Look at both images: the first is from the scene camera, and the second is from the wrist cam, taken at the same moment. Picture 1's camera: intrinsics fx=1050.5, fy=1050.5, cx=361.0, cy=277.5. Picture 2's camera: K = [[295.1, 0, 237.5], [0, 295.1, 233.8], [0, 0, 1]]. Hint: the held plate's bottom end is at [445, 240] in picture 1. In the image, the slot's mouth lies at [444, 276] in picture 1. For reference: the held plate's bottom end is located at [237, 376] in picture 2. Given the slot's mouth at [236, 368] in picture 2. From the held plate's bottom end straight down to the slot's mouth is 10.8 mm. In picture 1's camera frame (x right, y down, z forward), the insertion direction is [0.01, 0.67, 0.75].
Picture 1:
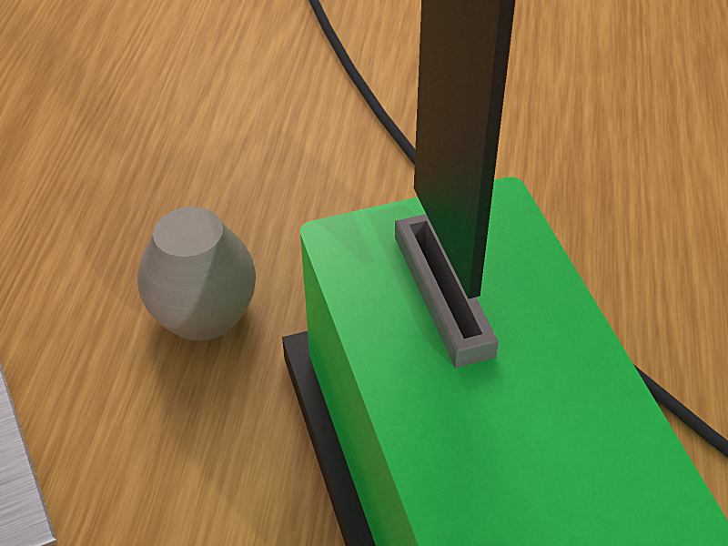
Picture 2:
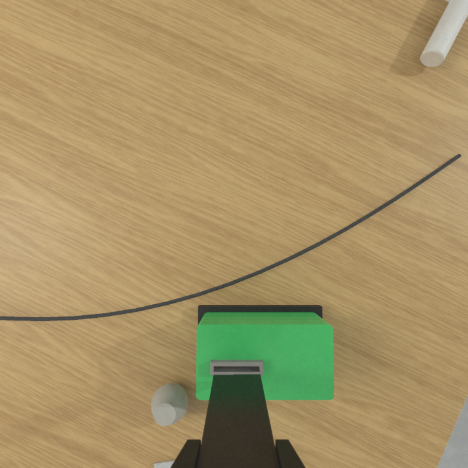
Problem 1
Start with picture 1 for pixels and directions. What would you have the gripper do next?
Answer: It's lined up and straight, so slide it straight in.
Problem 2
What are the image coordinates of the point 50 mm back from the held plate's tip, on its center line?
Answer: [462, 19]
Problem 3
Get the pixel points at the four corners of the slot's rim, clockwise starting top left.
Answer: [409, 224], [426, 220], [482, 334], [463, 338]
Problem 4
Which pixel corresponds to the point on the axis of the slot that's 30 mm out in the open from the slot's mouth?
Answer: [452, 164]
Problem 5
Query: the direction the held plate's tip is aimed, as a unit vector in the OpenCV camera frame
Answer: [0.01, 0.66, 0.75]
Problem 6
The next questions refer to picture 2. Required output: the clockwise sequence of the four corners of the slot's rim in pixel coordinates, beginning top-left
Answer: [213, 366], [259, 366], [260, 371], [213, 371]
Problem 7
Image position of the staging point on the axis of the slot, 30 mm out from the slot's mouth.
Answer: [236, 389]
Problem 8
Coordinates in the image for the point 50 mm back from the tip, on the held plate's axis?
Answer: [237, 419]
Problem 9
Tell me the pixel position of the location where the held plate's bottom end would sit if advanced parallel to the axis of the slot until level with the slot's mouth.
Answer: [237, 369]
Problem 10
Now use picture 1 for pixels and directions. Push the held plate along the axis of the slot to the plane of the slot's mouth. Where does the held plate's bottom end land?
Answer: [442, 278]
